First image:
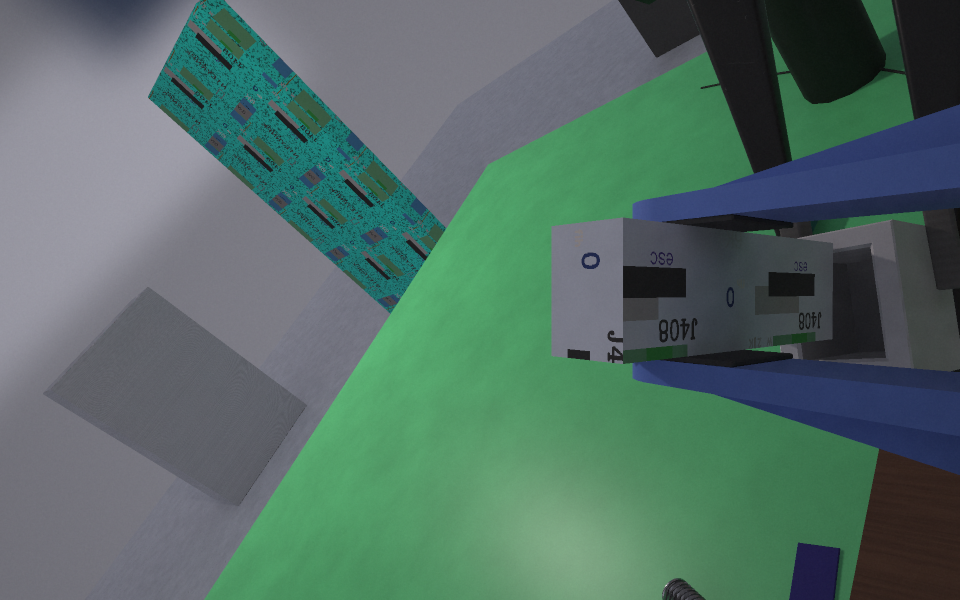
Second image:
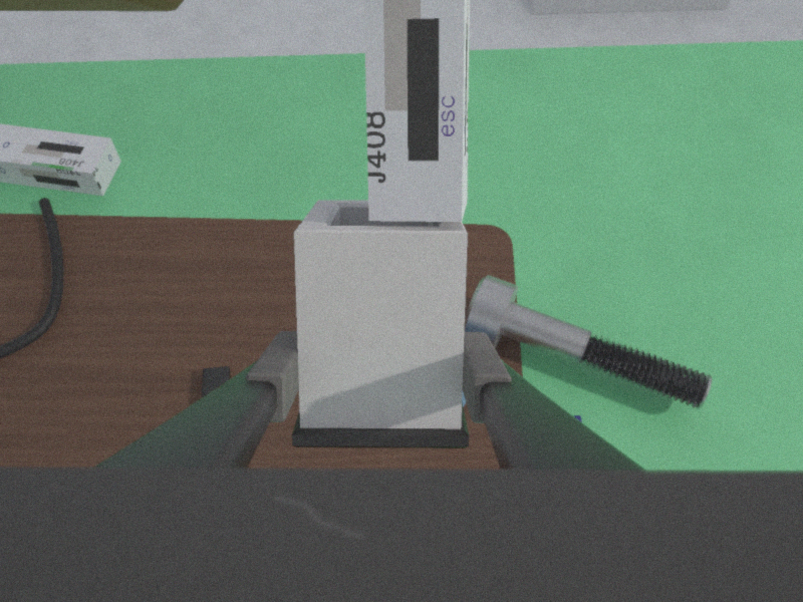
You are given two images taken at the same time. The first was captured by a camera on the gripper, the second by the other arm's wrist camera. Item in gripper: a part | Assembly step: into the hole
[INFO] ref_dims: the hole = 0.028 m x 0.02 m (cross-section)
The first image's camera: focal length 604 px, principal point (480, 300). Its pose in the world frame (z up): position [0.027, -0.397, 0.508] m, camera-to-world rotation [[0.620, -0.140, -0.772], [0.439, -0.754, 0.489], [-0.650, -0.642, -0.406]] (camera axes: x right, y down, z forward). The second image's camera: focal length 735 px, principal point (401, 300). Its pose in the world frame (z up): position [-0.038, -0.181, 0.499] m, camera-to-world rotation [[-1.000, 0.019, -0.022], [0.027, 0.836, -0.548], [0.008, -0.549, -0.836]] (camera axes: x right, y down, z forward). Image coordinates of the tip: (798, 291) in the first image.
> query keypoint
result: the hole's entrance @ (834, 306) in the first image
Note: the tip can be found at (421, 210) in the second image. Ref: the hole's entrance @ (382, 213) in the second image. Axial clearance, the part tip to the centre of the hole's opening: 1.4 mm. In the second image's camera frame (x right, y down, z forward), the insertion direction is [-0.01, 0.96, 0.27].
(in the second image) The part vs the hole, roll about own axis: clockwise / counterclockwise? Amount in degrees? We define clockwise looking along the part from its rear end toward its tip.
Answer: clockwise, 7°
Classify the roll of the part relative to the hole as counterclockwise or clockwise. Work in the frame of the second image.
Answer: clockwise
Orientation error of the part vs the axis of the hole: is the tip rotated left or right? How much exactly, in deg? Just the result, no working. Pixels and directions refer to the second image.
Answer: right, 1°
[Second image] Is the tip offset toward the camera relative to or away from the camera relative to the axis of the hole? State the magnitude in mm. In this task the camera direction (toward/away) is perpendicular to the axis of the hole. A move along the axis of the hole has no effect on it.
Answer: toward, 5.0 mm
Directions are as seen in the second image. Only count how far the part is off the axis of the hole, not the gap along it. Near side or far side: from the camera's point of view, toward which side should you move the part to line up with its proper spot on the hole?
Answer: Far side
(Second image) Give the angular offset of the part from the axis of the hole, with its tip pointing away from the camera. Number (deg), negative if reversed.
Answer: 0
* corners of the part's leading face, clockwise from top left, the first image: (767, 246), (833, 242), (832, 339), (767, 335)
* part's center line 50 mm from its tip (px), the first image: (696, 291)
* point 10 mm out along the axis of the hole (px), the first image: (816, 306)
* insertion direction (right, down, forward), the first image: [0.79, -0.01, 0.61]
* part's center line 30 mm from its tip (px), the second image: (421, 52)
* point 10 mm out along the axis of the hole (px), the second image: (383, 164)
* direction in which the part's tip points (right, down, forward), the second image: [0.01, 0.96, 0.27]
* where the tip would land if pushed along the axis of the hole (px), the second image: (421, 217)
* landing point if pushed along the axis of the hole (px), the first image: (801, 291)
